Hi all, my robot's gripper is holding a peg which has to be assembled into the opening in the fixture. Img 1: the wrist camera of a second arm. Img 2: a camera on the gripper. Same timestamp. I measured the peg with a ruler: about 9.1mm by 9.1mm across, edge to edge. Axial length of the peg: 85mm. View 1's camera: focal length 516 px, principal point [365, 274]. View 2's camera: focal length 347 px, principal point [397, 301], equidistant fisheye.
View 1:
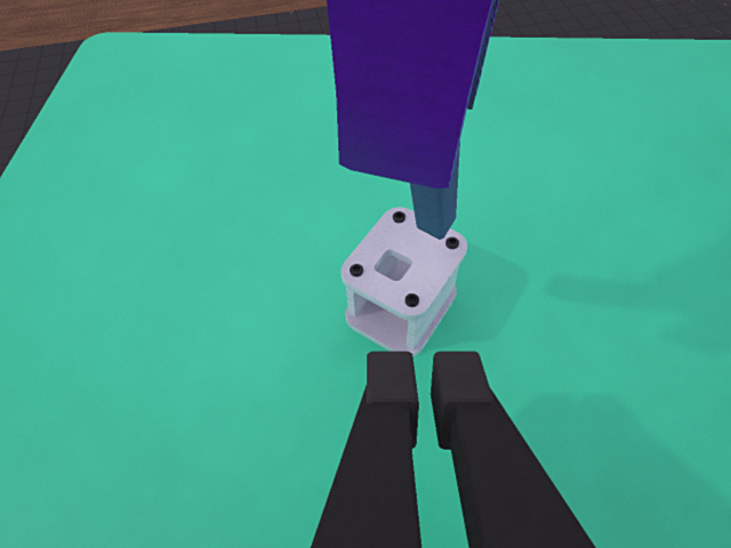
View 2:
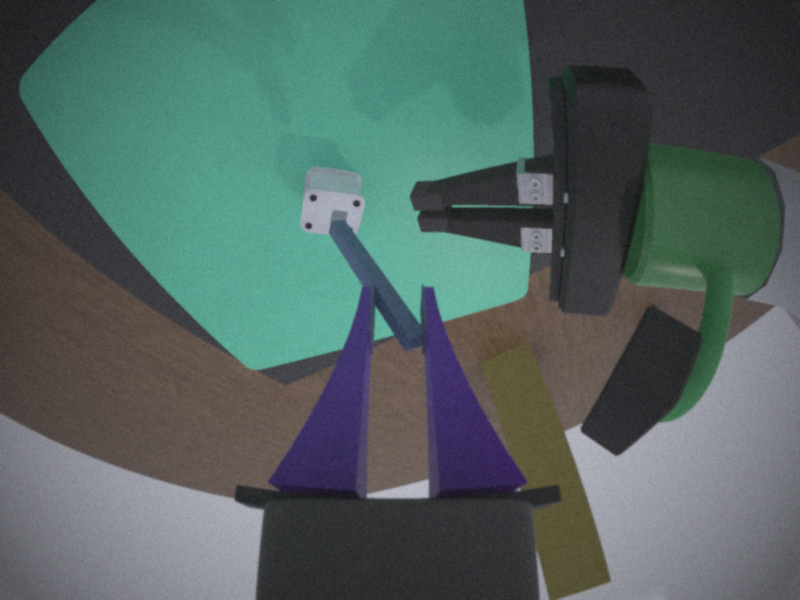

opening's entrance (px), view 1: [393, 265]
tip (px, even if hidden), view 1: [436, 221]
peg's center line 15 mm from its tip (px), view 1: [435, 200]
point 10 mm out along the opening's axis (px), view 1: [394, 247]
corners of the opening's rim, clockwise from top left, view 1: [388, 247], [414, 261], [398, 283], [371, 268]
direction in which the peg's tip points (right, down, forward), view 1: [0.15, 0.25, 0.96]
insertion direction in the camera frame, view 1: [0.02, 0.55, 0.83]
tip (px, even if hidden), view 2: [336, 226]
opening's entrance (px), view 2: [339, 217]
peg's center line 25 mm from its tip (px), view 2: [355, 253]
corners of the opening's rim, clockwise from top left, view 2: [332, 209], [348, 211], [345, 225], [329, 223]
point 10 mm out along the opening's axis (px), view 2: [339, 226]
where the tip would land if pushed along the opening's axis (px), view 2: [335, 202]
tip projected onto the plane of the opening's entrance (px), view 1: [428, 271]
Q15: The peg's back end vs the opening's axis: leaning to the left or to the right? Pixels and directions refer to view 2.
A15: right
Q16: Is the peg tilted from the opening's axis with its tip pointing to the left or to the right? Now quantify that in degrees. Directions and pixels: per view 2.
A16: left, 20°
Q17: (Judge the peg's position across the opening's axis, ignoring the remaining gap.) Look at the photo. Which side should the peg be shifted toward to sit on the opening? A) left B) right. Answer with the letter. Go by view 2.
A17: B
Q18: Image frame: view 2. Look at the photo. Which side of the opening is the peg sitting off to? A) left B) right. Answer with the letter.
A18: A
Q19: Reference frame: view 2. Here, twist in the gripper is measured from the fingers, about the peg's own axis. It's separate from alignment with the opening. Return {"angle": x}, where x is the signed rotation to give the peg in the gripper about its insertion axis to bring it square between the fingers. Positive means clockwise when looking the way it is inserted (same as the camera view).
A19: {"angle": -18}
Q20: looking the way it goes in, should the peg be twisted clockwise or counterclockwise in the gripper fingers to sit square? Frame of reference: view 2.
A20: counterclockwise
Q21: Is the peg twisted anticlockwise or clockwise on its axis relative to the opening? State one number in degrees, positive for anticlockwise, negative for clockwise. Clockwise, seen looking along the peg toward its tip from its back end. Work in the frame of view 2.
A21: 0
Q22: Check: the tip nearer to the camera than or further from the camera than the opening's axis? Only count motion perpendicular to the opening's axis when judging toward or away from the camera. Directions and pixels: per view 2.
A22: nearer
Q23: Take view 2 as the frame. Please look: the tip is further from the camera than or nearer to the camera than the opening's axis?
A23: nearer
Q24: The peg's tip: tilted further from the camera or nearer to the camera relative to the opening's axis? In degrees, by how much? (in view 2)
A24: nearer, 1°
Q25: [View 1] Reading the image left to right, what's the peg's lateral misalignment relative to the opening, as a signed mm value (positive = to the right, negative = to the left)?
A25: +11.8 mm
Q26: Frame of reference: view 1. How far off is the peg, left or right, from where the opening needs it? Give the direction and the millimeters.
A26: 11.8 mm right
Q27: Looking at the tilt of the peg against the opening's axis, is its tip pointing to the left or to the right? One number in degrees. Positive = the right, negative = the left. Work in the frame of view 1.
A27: 5
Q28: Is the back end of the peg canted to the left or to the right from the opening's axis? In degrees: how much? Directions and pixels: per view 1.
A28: left, 5°
